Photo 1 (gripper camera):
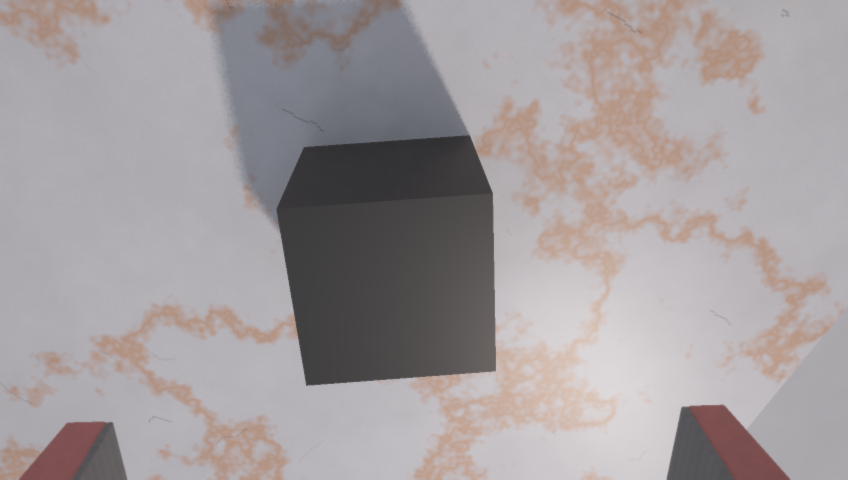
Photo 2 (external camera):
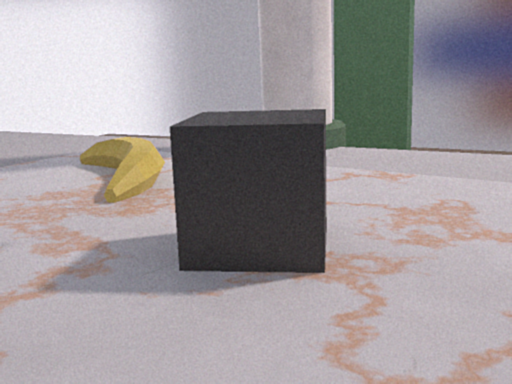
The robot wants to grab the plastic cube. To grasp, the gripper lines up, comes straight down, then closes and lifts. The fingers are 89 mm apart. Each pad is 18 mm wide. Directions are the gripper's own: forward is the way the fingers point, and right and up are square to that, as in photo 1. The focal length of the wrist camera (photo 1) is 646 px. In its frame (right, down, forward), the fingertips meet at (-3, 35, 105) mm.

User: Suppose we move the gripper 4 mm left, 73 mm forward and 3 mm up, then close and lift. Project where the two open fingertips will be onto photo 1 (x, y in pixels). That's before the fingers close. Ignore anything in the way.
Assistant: (213, 251) and (552, 245)

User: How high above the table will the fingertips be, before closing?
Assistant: 64 mm

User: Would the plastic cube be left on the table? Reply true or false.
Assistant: true
